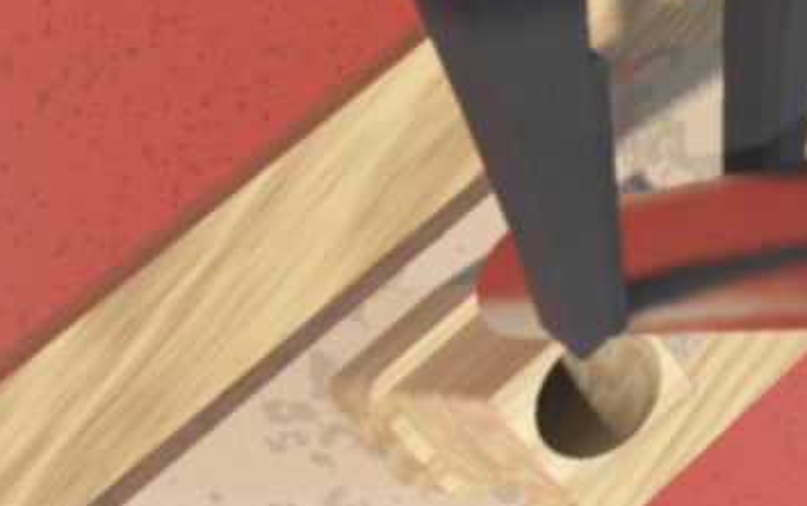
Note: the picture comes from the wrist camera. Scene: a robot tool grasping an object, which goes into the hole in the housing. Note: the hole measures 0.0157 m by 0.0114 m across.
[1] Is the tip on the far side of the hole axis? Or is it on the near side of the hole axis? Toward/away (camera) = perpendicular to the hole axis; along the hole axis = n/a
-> Near side
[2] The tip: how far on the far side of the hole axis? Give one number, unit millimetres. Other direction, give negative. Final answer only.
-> -12.8
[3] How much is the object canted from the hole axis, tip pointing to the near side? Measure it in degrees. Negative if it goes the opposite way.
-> 0
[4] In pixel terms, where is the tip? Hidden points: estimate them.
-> (542, 273)
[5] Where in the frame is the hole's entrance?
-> (599, 394)
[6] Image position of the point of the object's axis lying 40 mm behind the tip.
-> (732, 252)
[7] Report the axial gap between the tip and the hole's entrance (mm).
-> 20.7 mm
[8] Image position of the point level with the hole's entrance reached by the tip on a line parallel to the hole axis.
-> (471, 281)
